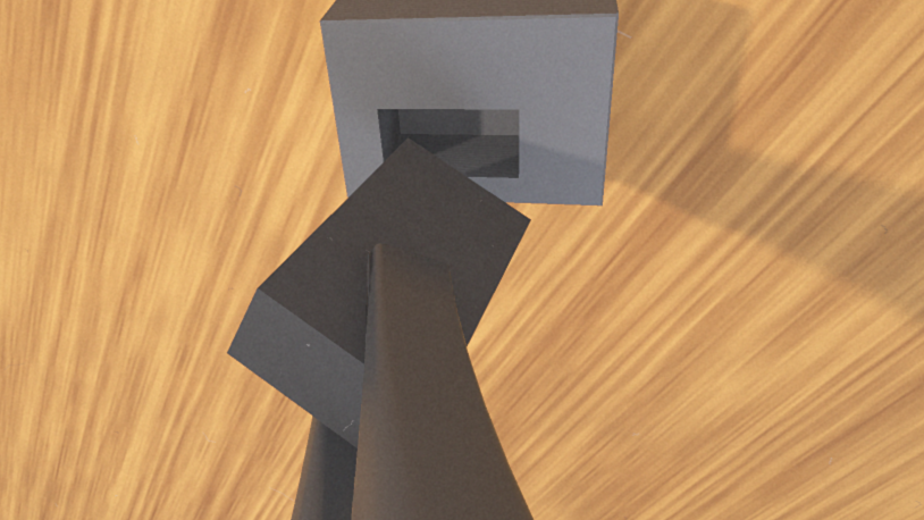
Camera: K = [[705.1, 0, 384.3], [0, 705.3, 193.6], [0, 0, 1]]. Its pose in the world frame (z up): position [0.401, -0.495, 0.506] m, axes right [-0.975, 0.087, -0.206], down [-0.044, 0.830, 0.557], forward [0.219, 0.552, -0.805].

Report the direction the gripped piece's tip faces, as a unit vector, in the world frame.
[-0.20, 0.11, -0.97]
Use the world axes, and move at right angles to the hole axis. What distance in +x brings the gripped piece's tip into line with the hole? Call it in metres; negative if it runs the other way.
0.0031
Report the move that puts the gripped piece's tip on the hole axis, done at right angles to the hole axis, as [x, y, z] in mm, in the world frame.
[3.1, -6.5, 0.0]
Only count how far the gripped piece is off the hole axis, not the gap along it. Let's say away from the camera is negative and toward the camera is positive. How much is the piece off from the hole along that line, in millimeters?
-5.6 mm
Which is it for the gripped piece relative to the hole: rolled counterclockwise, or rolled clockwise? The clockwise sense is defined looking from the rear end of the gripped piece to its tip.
clockwise
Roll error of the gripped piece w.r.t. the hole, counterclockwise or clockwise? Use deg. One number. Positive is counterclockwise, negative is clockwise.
-30.0
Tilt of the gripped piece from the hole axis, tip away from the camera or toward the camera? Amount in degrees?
away, 3.7°
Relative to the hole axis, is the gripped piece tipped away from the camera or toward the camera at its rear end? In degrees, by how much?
toward, 3.7°
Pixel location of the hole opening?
x=448, y=143
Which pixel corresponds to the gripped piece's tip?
x=451, y=205
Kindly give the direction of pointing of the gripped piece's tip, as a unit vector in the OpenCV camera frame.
[0.40, -0.44, 0.80]
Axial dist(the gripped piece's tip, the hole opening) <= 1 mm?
no
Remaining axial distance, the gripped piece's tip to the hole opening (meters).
0.0201 m
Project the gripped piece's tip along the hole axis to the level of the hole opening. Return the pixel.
x=460, y=164
